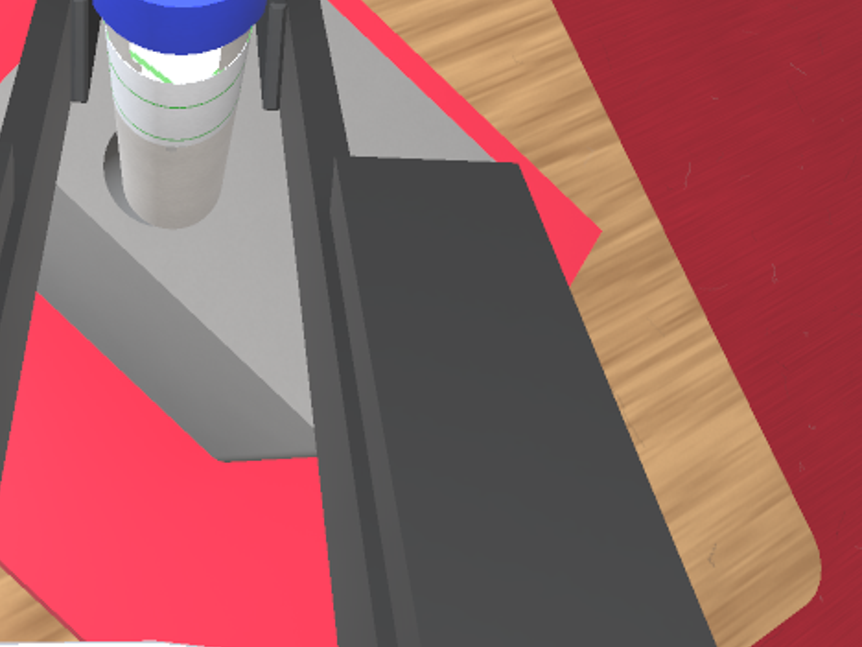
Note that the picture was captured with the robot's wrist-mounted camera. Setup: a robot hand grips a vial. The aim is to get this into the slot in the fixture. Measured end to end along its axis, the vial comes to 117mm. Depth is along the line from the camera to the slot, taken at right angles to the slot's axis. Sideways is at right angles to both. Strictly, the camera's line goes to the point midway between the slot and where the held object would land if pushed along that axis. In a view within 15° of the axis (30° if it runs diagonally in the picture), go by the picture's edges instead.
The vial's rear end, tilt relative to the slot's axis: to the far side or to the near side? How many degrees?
near side, 18 deg

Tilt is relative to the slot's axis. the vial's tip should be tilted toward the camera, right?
yes

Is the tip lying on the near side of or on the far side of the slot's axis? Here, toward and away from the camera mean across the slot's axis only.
near side

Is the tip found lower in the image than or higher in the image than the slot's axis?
lower

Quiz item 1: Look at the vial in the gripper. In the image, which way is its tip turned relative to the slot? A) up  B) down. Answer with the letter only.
B

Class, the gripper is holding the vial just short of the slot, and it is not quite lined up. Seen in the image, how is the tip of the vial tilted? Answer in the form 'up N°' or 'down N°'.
down 12°
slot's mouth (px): (156, 170)
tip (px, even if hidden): (172, 180)
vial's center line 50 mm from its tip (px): (175, 100)
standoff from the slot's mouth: 12 mm
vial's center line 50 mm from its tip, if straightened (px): (298, 109)
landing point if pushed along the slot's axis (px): (148, 194)
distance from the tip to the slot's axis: 5 mm
